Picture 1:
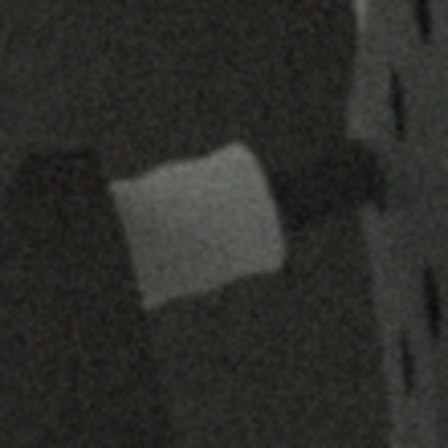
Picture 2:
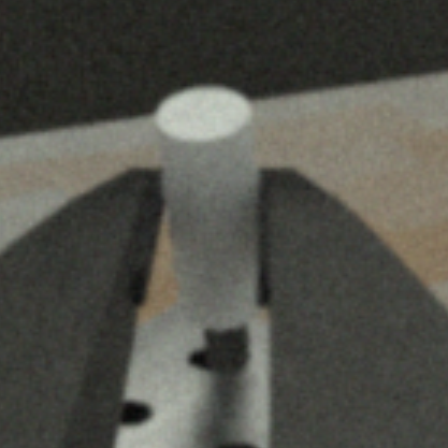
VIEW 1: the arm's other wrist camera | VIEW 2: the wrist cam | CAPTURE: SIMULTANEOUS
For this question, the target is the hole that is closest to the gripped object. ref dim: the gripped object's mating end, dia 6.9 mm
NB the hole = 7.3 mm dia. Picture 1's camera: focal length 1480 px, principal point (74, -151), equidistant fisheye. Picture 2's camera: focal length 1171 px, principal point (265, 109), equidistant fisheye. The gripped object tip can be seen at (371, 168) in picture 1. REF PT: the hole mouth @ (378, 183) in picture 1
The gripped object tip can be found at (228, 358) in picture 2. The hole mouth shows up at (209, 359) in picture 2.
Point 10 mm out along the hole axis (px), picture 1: (284, 194)
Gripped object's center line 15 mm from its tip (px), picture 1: (236, 213)
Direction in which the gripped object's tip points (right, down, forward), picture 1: [0.95, -0.24, 0.20]
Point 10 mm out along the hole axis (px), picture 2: (208, 303)
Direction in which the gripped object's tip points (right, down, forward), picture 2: [0.05, 0.83, 0.55]
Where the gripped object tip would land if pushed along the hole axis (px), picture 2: (228, 364)
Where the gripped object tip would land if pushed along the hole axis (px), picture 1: (381, 167)
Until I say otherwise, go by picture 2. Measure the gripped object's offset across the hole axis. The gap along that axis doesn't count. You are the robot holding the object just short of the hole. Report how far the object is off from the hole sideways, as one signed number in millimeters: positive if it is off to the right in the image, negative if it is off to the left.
+3.0 mm
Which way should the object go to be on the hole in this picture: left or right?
left
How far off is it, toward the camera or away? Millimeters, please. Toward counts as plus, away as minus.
+1.8 mm
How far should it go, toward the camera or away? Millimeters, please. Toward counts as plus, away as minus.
-1.8 mm
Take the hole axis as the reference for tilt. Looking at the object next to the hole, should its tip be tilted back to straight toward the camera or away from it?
Its tip should be tilted back toward the camera.
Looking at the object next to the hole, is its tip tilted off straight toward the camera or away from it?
Its tip is tilted off away from the camera.
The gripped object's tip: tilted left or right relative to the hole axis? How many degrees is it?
4° right
